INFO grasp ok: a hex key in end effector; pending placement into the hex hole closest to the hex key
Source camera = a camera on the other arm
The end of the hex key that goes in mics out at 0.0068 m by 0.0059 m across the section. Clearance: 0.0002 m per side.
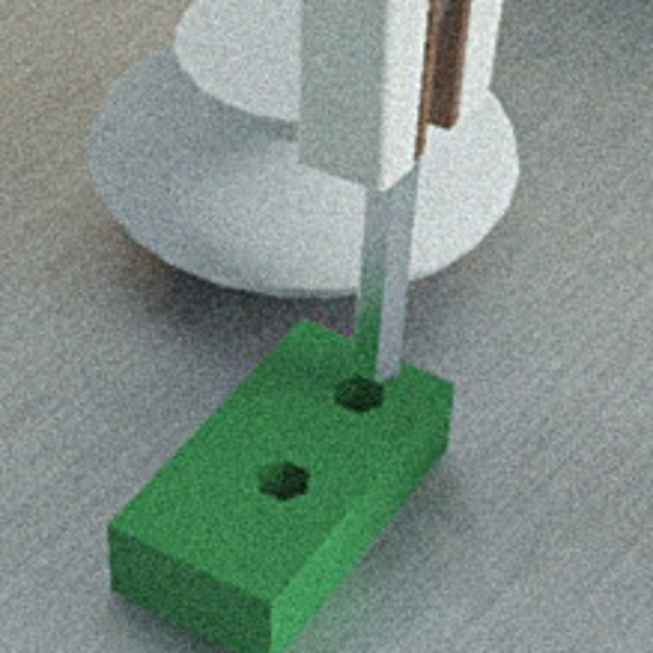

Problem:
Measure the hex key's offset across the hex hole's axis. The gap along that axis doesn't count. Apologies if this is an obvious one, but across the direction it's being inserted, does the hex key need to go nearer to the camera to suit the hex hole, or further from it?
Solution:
nearer
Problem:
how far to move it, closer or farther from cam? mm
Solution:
closer, 1.9 mm
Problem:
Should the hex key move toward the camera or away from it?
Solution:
toward
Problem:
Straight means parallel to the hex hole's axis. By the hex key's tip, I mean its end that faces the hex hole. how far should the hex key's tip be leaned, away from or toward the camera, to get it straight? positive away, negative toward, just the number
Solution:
+6°
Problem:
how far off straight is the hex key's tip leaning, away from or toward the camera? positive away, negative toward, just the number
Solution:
-6°
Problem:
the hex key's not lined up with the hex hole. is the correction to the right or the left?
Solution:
to the left
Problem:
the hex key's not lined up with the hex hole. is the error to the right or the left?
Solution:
to the right
